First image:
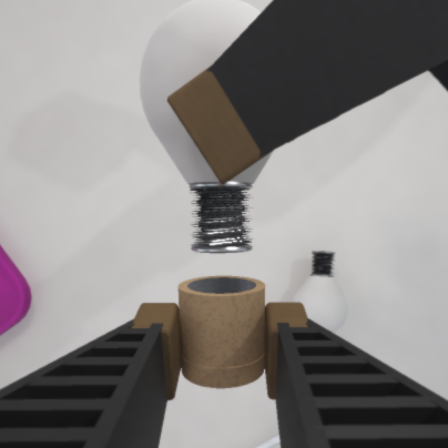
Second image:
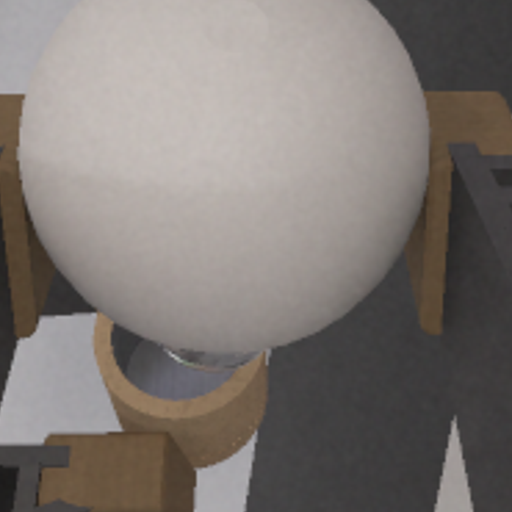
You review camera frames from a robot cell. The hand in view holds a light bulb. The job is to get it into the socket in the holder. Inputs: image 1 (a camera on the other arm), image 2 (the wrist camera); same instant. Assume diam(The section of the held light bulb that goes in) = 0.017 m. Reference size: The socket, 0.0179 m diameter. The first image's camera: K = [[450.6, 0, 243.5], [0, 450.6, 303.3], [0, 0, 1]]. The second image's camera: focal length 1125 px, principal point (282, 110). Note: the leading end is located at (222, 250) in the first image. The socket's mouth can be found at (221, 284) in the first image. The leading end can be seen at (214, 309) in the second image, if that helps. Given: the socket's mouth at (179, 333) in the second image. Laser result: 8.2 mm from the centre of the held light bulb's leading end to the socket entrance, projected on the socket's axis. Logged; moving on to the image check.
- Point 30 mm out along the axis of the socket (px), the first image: (220, 163)
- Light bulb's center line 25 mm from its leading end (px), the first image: (220, 150)
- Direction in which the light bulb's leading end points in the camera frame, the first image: [0.01, 0.98, 0.20]
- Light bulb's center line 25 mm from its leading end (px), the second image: (221, 215)
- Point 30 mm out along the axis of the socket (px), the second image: (160, 229)
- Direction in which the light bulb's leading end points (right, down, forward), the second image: [-0.08, 0.54, 0.84]
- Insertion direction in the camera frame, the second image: [-0.01, 0.54, 0.84]
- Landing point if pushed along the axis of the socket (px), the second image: (217, 334)
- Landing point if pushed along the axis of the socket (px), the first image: (222, 280)
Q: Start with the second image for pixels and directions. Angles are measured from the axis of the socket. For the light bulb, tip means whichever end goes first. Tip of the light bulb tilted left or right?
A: Left
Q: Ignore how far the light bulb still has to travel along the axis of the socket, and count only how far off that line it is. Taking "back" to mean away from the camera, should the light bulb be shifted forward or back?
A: back
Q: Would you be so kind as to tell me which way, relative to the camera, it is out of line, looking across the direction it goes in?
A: Toward the camera
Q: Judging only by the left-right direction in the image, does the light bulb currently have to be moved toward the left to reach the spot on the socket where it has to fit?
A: Yes
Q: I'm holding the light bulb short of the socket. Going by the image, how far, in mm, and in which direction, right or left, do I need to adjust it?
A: 4.8 mm, left
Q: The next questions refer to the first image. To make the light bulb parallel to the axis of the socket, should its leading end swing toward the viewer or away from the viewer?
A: Away
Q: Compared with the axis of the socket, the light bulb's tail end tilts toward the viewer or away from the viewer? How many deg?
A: 4 degrees away
